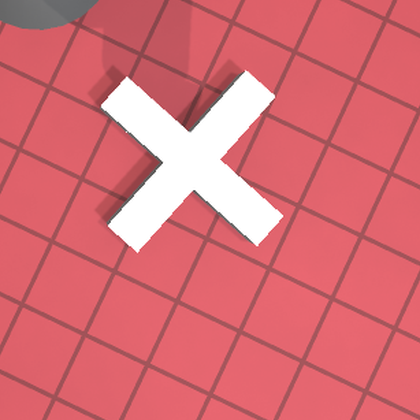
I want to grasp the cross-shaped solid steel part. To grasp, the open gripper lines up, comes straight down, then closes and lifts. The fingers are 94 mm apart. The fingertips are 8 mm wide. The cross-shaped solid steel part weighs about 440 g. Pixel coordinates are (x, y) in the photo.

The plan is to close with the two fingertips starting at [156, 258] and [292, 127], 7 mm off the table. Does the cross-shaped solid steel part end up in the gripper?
Yes.
